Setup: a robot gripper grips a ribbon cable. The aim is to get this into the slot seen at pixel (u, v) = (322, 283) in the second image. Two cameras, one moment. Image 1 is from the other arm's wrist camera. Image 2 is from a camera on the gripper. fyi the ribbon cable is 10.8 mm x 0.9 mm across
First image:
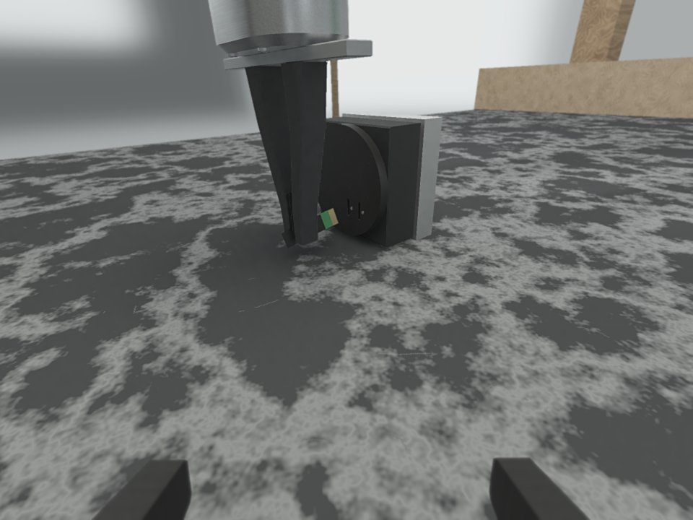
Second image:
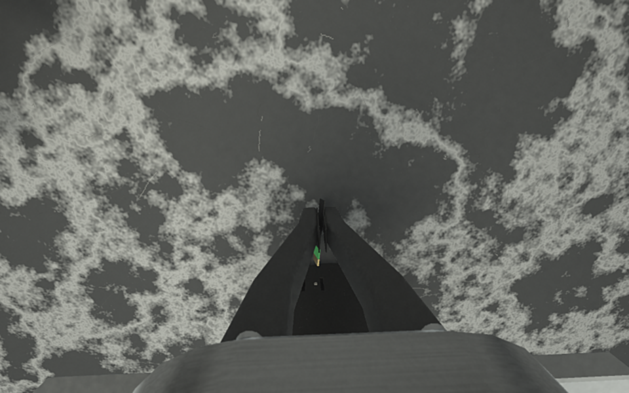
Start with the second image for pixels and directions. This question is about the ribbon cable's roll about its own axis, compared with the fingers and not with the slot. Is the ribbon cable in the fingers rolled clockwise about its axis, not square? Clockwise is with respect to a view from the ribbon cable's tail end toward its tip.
no

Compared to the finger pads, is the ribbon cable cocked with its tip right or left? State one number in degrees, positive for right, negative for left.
-7

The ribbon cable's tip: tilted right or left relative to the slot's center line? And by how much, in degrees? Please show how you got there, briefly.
Tip at (315, 262)
30 mm back along its center line: (320, 214)
If it were straight, that would be at (315, 217)
The difference has a component of 5.9 px right
At about 1.69 px/mm, that's 5.9 / 1.69 = 3.5 mm
Its tail end leans asin(3.5 / 30) = 7° that way, so its tip points left
Answer: 7° left

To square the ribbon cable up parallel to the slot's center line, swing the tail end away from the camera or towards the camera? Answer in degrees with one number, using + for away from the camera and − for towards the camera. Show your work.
If it were straight, the ribbon cable would be seen about 56° from end-on
It's seen about 69° from end-on
Its tail end leans 69 - 56 = 13° away from the camera, so its tip points towards the camera
Answer: -13

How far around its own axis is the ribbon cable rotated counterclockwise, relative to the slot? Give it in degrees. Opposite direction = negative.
12

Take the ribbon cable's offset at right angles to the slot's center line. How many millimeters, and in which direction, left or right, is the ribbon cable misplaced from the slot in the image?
3.7 mm, left

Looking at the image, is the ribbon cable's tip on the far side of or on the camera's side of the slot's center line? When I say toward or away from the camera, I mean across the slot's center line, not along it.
far side
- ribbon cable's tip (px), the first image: (335, 215)
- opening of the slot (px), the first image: (348, 207)
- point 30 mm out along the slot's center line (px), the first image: (313, 217)
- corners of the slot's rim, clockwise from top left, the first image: (347, 198), (348, 199), (349, 215), (347, 214)
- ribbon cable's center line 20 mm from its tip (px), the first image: (310, 228)
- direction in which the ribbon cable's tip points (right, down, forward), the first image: [0.82, -0.45, 0.35]
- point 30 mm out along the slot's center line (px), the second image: (321, 241)
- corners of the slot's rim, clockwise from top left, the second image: (320, 277), (323, 277), (324, 290), (321, 290)
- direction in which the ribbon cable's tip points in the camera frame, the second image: [-0.10, 0.99, 0.08]
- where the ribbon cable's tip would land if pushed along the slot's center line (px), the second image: (316, 282)
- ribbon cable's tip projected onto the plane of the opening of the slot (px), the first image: (351, 210)

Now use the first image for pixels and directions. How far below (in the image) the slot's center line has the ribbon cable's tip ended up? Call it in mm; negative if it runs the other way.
3.1
